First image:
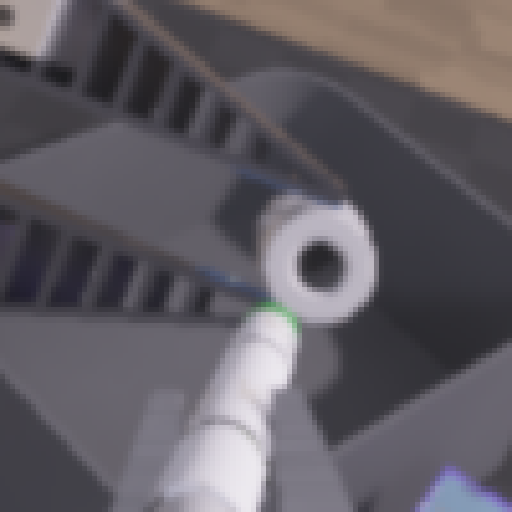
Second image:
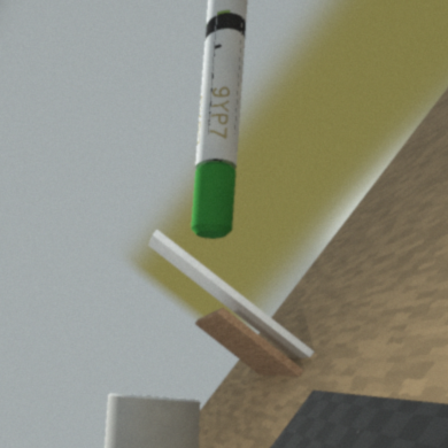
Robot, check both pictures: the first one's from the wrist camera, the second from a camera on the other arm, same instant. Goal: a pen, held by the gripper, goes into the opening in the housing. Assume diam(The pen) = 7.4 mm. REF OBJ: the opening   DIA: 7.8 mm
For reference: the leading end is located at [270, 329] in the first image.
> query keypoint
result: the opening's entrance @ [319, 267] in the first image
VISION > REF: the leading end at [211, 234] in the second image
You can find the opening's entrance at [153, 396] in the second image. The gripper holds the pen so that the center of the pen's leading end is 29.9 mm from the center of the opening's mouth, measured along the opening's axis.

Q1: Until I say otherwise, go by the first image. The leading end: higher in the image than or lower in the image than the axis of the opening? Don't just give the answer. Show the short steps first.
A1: Leading end at [270, 329], opening at [319, 267]
Gap along the axis ≈ 29.9 mm
Pushed straight in, it lands at [268, 307]
Its miss has a component of 40.4 px toward the bottom of the picture
Scale that way ≈ 6.72 px/mm
Offset = 40.4 / 6.72 = 6.0 mm
Answer: lower
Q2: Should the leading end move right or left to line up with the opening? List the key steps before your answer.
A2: Leading end at [270, 329], opening at [319, 267]
Gap along the axis ≈ 29.9 mm
Pushed straight in, it lands at [268, 307]
Its miss has a component of 50.9 px left
Scale that way ≈ 6.59 px/mm
Offset = 50.9 / 6.59 = 7.7 mm
Answer: right
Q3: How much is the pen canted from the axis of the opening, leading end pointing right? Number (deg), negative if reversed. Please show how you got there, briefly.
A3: Leading end at [270, 329]
50 mm back along its center line: [249, 385]
If it were straight, that would be at [273, 382]
The difference has a component of 23.8 px left
At about 9.36 px/mm, that's 23.8 / 9.36 = 2.5 mm
Its back end leans asin(2.5 / 50) = 3° that way, so its leading end points right
Answer: 3
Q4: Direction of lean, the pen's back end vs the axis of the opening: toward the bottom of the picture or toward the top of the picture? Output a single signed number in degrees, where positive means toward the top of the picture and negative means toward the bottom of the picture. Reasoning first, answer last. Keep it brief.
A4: Leading end at [270, 329]
50 mm back along its center line: [249, 385]
If it were straight, that would be at [273, 382]
The difference has a component of 3.0 px toward the bottom of the picture
At about 9.61 px/mm, that's 3.0 / 9.61 = 0.3 mm
Its back end leans asin(0.3 / 50) = 0° that way
Answer: 0
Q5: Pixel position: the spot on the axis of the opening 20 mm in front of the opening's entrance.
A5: [324, 278]
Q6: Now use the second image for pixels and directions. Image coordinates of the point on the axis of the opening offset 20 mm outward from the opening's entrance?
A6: [159, 290]
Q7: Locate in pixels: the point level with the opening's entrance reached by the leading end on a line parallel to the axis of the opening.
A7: [205, 400]
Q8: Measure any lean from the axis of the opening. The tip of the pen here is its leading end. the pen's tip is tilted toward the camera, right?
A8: no
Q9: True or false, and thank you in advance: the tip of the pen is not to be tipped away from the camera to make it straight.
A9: True
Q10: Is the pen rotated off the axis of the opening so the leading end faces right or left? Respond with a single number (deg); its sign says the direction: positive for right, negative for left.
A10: -2
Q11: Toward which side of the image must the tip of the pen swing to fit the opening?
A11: Right
